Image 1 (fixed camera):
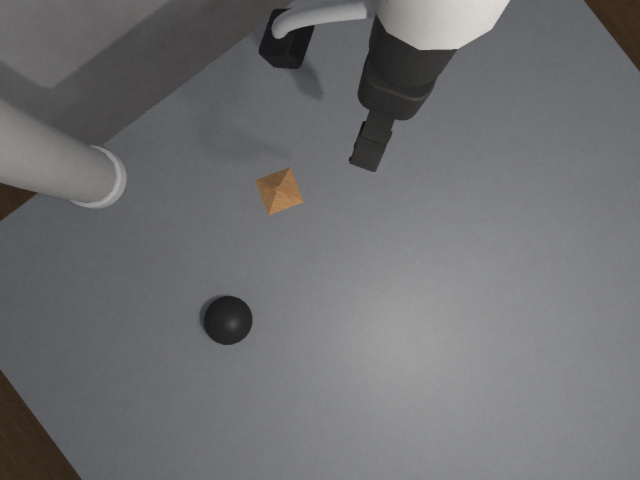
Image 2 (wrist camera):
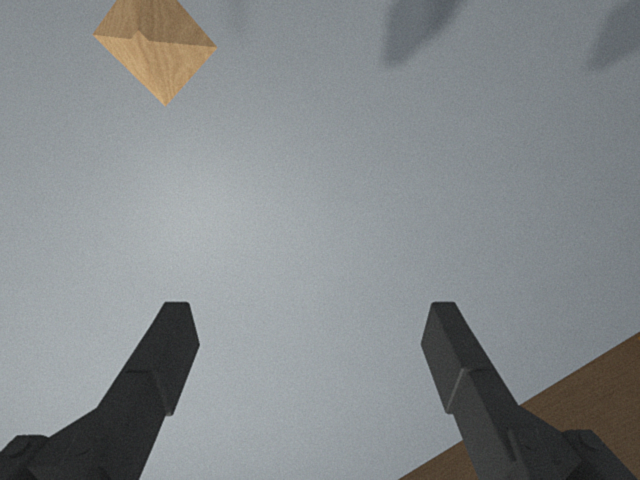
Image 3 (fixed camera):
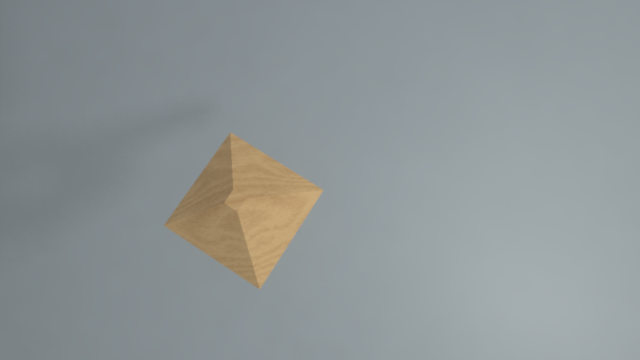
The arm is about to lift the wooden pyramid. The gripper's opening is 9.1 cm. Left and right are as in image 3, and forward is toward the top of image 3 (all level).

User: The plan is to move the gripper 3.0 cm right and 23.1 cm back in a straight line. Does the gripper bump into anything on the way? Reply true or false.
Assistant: false
